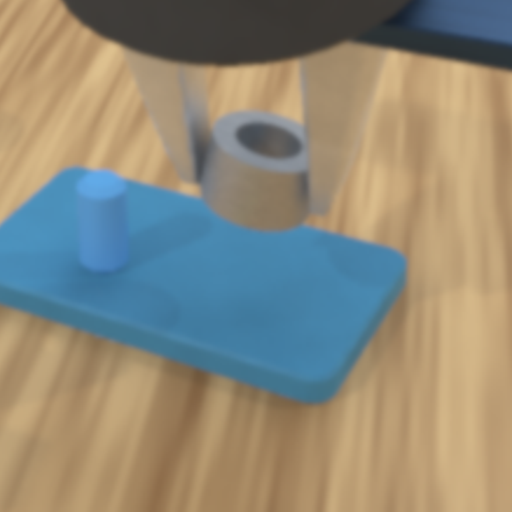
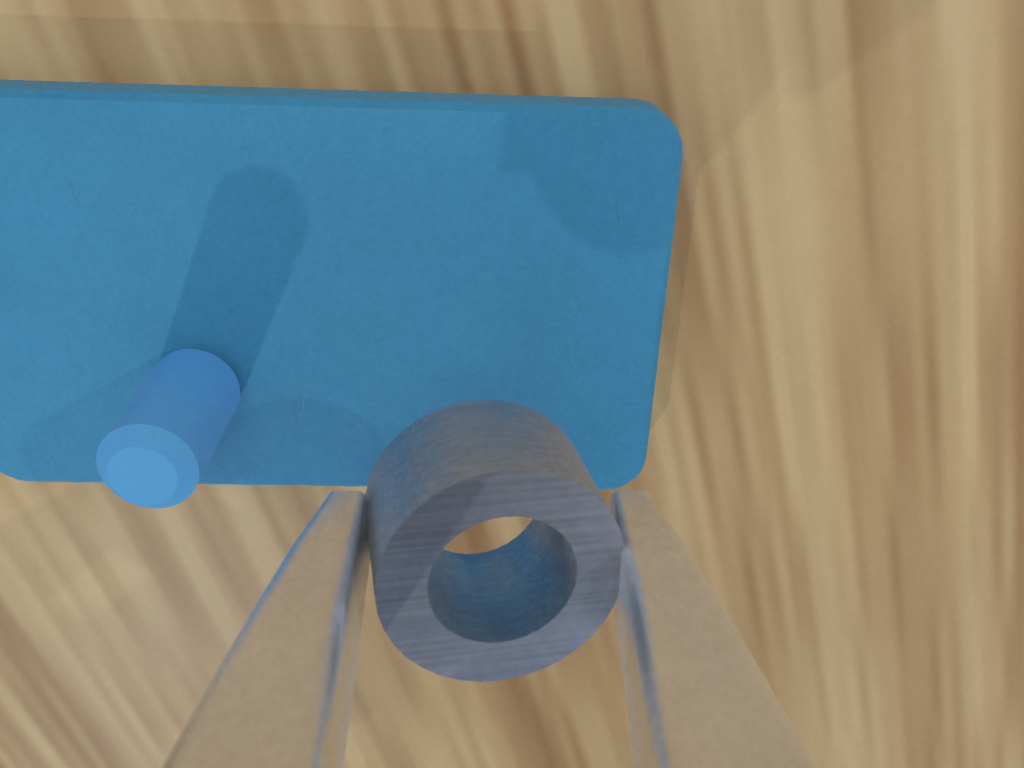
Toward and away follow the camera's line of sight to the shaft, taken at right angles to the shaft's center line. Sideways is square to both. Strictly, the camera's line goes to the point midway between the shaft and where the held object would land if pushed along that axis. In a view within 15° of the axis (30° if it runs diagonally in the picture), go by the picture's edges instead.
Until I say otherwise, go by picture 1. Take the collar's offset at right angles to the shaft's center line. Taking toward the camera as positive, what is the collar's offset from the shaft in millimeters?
15.9 mm

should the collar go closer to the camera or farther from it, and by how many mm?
farther from the camera, 15.9 mm

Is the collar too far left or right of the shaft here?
right

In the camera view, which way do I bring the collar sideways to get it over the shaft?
To the left

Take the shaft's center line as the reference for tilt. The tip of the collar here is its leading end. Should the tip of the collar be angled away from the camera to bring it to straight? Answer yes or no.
no

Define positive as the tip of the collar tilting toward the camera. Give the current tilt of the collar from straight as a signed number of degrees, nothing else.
-1.9

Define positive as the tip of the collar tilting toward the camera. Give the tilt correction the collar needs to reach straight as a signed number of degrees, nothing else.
1.9

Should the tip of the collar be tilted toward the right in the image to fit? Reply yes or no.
yes

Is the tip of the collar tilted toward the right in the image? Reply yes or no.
no
